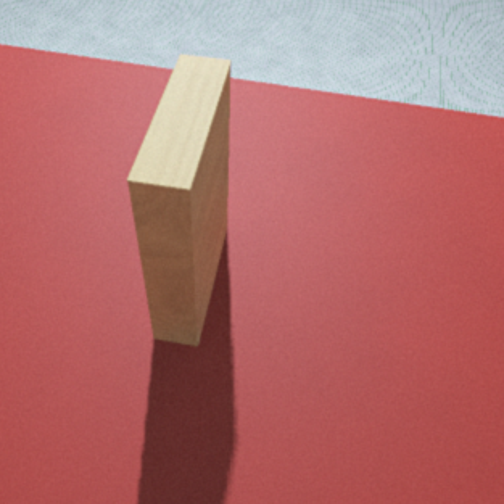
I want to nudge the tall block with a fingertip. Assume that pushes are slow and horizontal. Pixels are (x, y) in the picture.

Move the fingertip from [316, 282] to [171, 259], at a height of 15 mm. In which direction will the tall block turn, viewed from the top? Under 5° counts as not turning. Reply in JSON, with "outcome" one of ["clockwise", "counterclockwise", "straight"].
{"outcome": "clockwise"}
